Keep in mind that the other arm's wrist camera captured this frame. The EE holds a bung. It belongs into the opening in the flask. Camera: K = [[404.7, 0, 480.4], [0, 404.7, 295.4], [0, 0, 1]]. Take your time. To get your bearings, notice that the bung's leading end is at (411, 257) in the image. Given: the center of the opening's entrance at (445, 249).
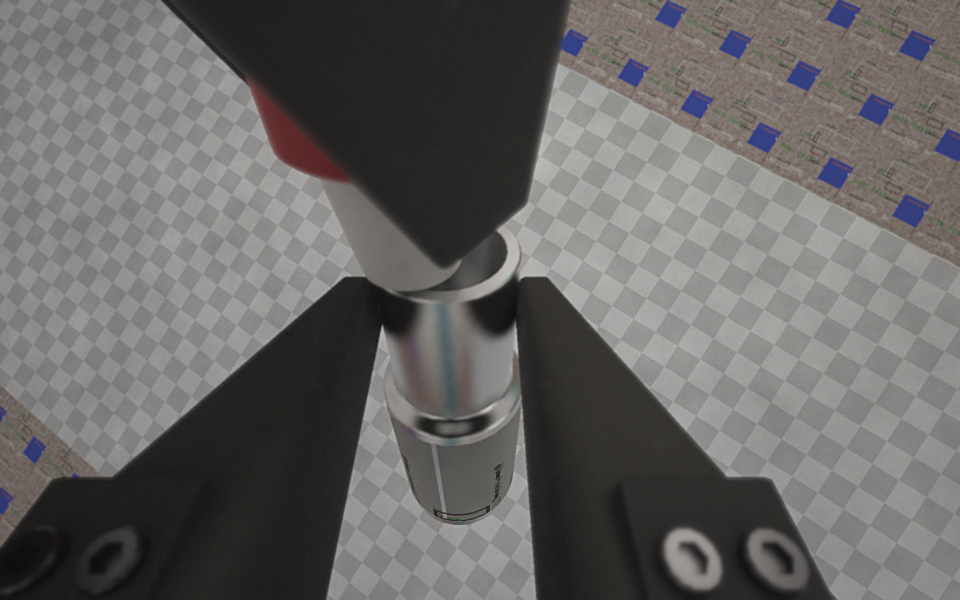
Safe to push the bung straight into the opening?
Not yet. Move the bung 7.1 mm right and 2.8 mm away from the camera. Then guide it straight in.

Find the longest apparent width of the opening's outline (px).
126 px

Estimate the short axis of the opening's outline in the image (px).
75 px

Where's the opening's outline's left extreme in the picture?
(381, 255)

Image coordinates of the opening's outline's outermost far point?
(439, 216)

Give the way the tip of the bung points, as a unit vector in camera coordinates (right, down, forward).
[0.00, 0.73, 0.69]

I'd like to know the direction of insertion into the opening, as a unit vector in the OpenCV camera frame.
[0.00, 0.73, 0.68]

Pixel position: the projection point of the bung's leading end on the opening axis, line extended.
(444, 246)

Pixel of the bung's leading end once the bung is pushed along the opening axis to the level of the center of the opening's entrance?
(412, 260)
